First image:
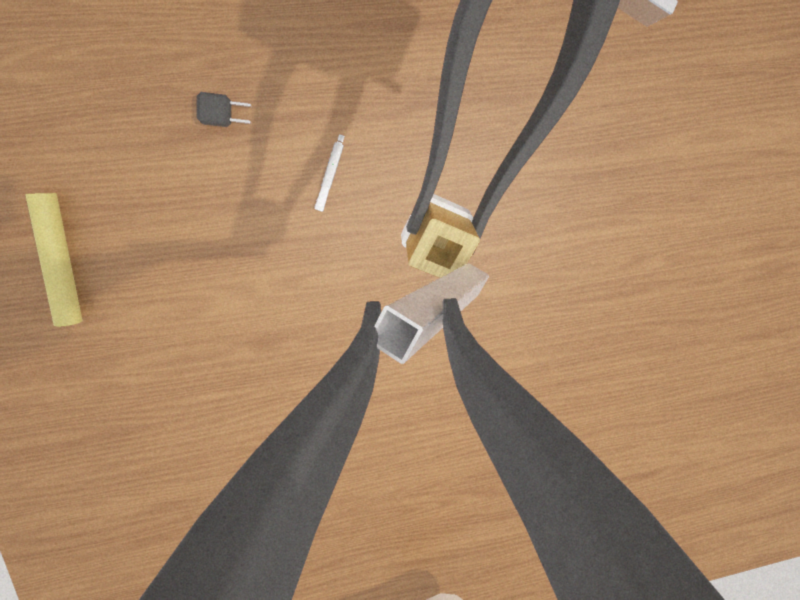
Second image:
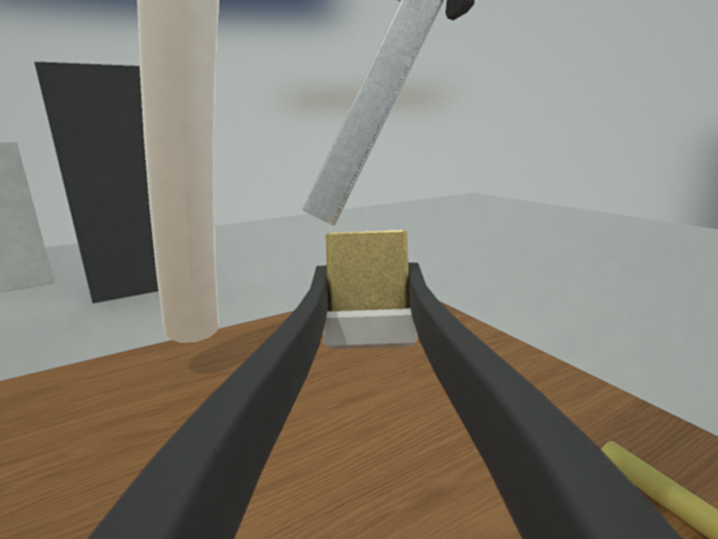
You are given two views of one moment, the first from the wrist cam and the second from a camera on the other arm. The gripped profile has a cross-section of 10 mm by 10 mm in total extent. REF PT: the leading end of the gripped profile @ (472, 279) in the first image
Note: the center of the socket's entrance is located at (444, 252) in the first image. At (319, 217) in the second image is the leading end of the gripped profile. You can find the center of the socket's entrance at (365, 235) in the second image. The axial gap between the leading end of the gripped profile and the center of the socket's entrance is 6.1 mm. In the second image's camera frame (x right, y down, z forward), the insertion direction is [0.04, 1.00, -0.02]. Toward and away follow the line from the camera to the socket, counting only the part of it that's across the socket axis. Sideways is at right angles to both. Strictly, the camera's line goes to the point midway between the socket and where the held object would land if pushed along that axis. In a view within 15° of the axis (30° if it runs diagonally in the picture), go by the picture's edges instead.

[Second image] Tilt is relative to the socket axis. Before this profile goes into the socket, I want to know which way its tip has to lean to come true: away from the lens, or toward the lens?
Toward the lens

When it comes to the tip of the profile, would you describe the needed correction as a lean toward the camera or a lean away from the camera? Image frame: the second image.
Toward

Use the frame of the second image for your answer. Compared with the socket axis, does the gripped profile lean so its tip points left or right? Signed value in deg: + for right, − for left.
-28

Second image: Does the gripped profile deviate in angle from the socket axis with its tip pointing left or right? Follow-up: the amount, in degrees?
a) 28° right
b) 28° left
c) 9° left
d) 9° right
b

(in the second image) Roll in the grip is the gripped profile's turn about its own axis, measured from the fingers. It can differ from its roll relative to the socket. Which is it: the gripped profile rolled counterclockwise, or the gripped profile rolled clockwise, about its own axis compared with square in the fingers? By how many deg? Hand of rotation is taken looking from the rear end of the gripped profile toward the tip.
30° clockwise

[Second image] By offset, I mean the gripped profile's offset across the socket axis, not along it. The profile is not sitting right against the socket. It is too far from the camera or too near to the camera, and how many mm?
Too far from the camera, by 4.4 mm.

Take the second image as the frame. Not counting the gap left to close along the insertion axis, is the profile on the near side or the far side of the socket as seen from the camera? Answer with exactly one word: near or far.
far
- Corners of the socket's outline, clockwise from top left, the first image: (437, 235), (463, 245), (450, 269), (425, 259)
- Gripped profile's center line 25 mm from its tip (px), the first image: (458, 289)
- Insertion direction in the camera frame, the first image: [-0.05, -0.50, 0.86]
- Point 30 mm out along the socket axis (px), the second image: (362, 132)
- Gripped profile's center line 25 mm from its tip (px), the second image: (355, 141)
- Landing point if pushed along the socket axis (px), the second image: (319, 238)
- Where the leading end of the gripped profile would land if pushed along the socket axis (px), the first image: (469, 272)
